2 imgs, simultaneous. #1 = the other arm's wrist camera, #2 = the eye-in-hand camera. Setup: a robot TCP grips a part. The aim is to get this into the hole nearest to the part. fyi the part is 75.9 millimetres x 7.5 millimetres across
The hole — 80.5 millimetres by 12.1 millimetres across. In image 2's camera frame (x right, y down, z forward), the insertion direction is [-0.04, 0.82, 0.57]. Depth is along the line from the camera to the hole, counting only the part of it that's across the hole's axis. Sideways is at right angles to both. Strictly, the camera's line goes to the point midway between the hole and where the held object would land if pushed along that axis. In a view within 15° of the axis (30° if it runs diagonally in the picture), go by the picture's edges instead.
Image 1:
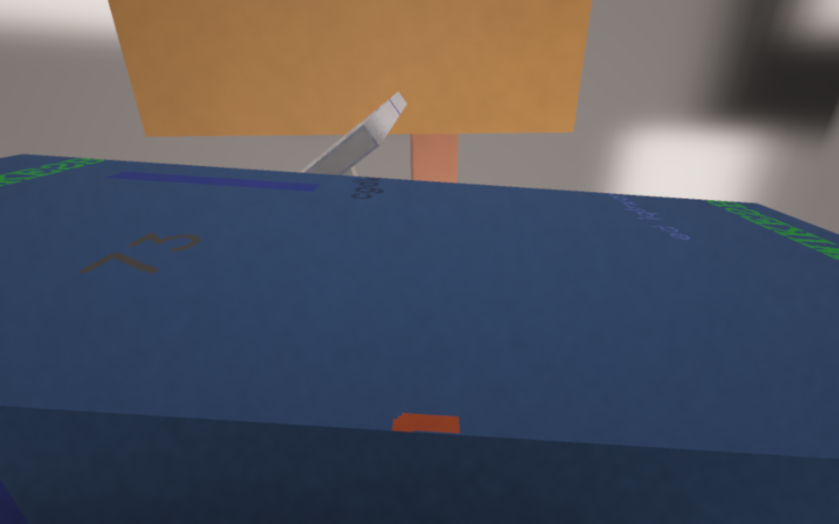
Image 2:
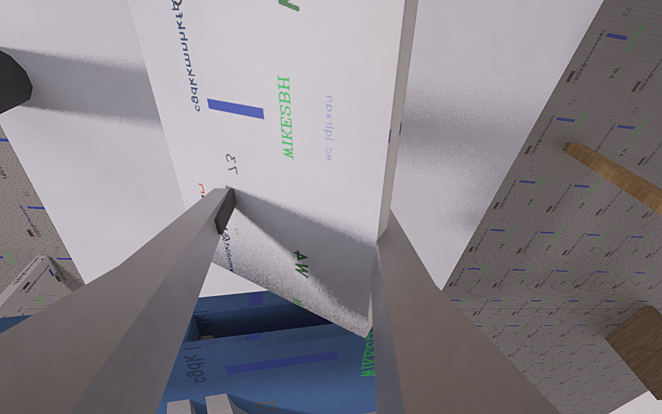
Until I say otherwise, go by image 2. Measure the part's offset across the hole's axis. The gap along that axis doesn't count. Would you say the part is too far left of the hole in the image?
Yes
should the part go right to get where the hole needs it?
yes
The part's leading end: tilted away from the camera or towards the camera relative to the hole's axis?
Towards
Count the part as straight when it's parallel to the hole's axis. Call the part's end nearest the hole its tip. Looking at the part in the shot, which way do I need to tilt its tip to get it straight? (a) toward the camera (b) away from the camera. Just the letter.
b
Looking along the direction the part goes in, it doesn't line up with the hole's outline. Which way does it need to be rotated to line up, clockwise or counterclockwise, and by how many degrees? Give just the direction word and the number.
counterclockwise 39.5
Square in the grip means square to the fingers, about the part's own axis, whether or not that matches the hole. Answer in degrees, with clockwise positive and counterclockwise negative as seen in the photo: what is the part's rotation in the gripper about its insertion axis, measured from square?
+28.5°
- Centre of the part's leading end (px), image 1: (282, 205)
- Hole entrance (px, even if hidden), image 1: (237, 223)
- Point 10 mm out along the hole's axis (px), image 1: (252, 212)
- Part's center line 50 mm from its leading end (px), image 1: (323, 165)
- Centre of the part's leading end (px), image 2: (276, 284)
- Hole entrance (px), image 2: (293, 314)
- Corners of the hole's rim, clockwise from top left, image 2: (192, 313), (382, 292), (390, 315), (185, 340)
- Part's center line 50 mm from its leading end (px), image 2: (262, 157)
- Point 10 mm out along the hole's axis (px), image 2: (292, 298)
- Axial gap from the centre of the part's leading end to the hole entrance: 2.0 cm
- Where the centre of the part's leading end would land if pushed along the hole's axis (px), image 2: (279, 317)
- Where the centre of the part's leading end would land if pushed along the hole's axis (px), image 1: (256, 227)
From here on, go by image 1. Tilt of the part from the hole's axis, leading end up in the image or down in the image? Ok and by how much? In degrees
Down, 2.3°
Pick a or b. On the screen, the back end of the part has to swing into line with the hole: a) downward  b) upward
a
